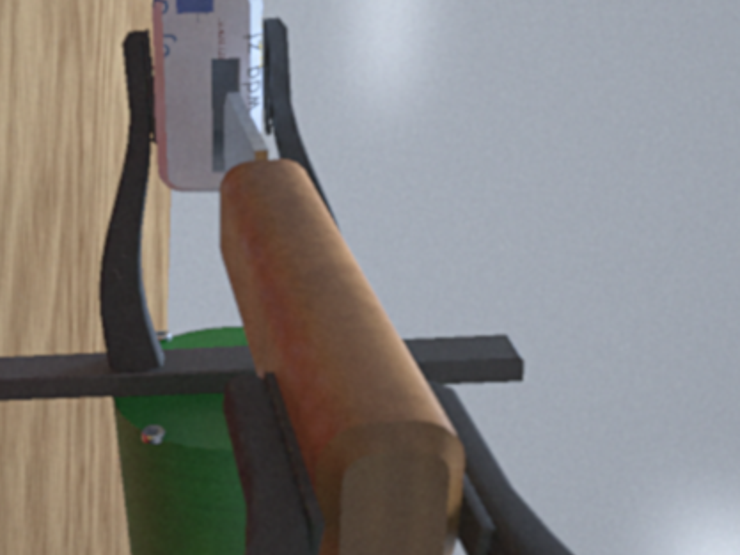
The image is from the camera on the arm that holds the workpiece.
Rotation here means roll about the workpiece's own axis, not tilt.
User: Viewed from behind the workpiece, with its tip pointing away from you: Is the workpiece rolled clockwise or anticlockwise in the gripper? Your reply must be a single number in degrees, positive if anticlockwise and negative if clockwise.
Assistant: +7
